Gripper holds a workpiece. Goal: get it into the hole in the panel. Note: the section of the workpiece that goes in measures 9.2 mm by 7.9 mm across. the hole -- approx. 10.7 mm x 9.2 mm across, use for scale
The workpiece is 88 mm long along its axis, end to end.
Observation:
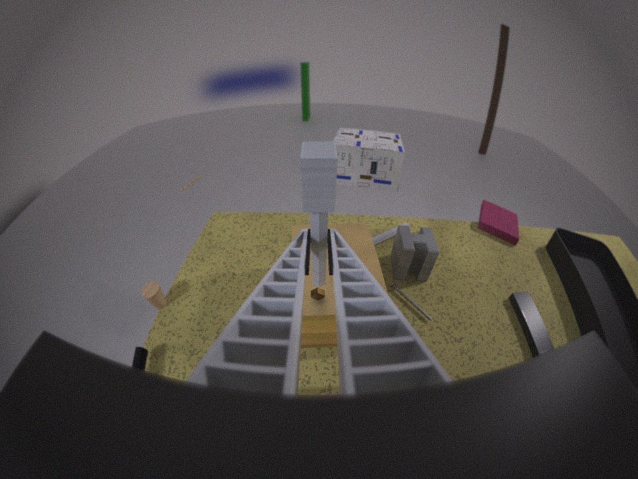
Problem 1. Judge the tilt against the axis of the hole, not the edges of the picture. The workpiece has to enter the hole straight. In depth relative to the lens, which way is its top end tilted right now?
Toward the lens

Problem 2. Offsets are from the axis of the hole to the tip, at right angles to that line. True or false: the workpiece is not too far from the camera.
False
